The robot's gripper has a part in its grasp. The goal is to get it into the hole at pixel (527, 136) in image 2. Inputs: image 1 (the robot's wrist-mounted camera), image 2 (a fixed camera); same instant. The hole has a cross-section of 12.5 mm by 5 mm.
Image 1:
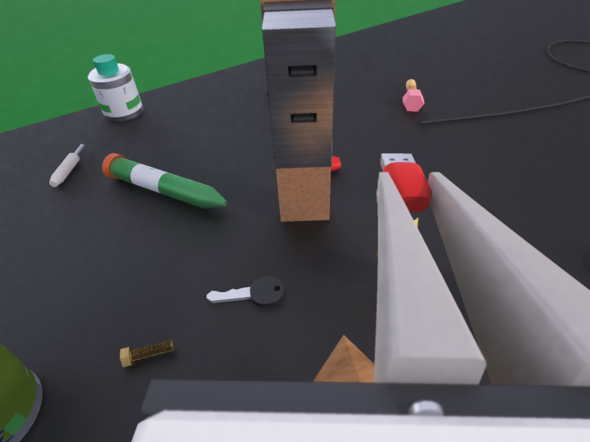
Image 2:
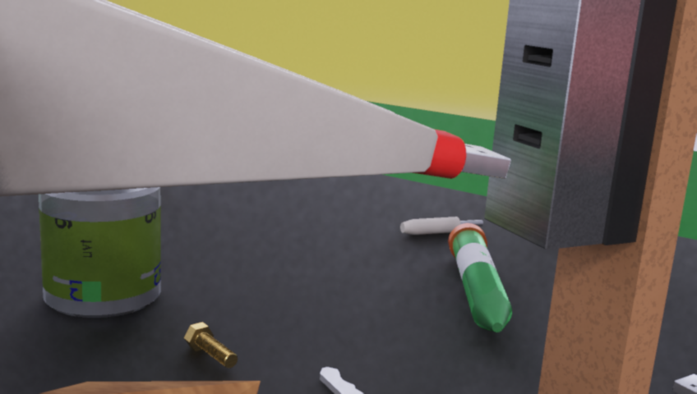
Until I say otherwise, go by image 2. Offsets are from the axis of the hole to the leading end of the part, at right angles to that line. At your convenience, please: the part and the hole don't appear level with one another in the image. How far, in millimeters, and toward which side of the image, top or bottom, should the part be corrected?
Toward the top, 6.2 mm
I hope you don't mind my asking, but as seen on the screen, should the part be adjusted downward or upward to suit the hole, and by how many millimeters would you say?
Upward, 6.2 mm
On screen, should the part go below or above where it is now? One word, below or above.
above
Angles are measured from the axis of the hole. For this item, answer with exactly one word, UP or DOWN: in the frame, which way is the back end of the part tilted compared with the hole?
UP
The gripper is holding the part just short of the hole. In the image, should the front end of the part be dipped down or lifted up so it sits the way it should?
up
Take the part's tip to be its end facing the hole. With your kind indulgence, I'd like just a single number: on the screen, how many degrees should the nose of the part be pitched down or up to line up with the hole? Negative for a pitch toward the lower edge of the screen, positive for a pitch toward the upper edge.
+10°
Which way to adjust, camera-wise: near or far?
Far.
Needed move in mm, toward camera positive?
-35.7 mm
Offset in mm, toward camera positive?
35.7 mm
